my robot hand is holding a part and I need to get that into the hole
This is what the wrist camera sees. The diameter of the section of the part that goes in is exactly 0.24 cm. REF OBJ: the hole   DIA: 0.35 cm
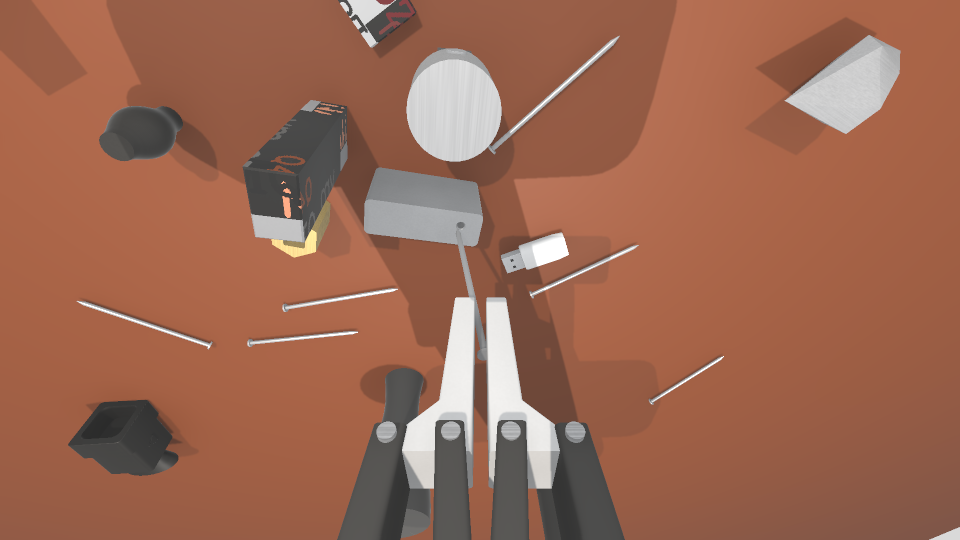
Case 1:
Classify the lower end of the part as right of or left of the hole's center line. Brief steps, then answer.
Tip at (457, 229), hole at (460, 225)
Gap along the axis ≈ 1.0 mm
Pushed straight in, it lands at (457, 227)
Its miss has a component of 3.8 px left
Scale that way ≈ 2.11 px/mm
Offset = 3.8 / 2.11 = 1.8 mm
Final answer: left

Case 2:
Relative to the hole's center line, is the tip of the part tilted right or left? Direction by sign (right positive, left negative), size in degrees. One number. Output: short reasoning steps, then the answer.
Tip at (457, 229)
50 mm back along its center line: (473, 303)
If it were straight, that would be at (461, 299)
The difference has a component of 12.1 px right
At about 2.68 px/mm, that's 12.1 / 2.68 = 4.5 mm
Its tail end leans asin(4.5 / 50) = 5° that way, so its tip points left
Final answer: -5

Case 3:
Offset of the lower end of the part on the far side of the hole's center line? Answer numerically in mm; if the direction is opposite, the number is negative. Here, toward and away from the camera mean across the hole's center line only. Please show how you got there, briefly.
Tip at (457, 229), hole at (460, 225)
Gap along the axis ≈ 1.0 mm
Pushed straight in, it lands at (457, 227)
Its miss has a component of 1.7 px away from the camera
Scale that way ≈ 1.81 px/mm
Offset = 1.7 / 1.81 = 0.9 mm
Final answer: +0.9

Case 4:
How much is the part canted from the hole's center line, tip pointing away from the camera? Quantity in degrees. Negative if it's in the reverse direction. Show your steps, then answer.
Tip at (457, 229)
50 mm back along its center line: (473, 303)
If it were straight, that would be at (461, 299)
The difference has a component of 5.2 px away from the camera
At about 1.99 px/mm, that's 5.2 / 1.99 = 2.6 mm
Its tail end leans asin(2.6 / 50) = 3° that way, so its tip points toward the camera
Final answer: -3

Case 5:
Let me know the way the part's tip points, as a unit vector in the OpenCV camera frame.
[-0.17, -0.64, 0.75]
